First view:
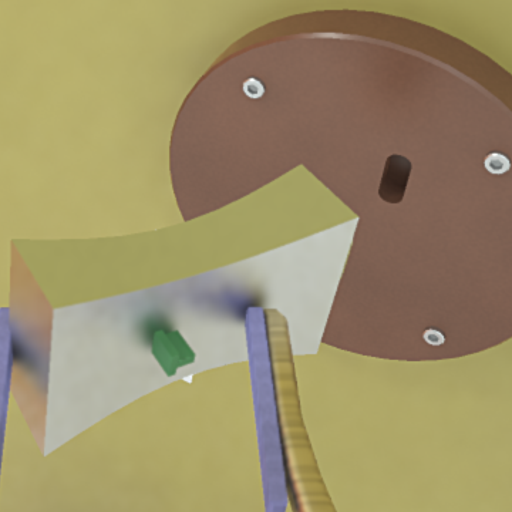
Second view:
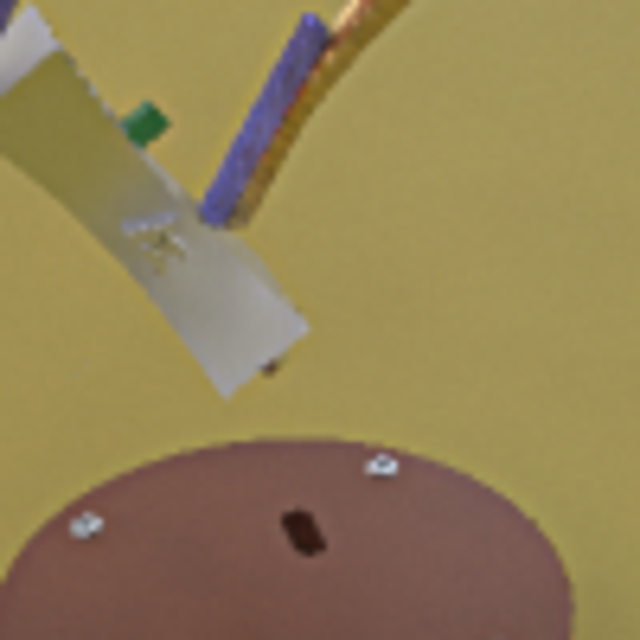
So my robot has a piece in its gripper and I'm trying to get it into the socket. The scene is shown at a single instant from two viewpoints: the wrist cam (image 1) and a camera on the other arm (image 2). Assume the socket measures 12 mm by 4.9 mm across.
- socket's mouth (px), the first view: (394, 179)
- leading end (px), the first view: (339, 251)
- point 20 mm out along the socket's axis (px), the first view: (364, 244)
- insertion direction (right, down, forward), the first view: [0.47, -0.54, 0.70]
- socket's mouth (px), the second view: (303, 532)
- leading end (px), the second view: (270, 353)
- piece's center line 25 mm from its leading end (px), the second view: (156, 229)
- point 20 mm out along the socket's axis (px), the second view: (299, 416)
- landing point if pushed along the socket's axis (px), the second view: (276, 520)
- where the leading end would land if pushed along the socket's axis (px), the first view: (384, 157)

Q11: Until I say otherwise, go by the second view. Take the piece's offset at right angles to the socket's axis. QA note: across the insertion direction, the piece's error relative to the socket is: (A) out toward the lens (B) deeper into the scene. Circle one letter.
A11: B

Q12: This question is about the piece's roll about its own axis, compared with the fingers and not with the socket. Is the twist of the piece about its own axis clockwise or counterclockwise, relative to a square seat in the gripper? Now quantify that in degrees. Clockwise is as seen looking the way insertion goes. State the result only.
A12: 12° clockwise

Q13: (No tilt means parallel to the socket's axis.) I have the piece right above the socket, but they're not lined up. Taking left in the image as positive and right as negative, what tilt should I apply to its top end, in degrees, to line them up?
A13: -35°

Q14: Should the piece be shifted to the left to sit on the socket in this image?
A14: No

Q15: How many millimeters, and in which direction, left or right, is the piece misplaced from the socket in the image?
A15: 3.8 mm, left

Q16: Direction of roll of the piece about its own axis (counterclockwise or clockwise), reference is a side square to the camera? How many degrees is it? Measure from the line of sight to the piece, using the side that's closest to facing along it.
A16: Unclear from this view: probably between 12° clockwise and 21° counterclockwise. A closer look or another angle would help.

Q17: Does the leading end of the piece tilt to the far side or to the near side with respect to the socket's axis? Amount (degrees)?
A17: 3° to the far side

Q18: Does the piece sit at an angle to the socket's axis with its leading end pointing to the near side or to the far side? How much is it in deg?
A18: 3° to the far side

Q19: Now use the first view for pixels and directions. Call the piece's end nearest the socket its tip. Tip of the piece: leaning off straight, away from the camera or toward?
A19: Away

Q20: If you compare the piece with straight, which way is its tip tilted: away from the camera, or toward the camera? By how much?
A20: Away from the camera, 2 degrees
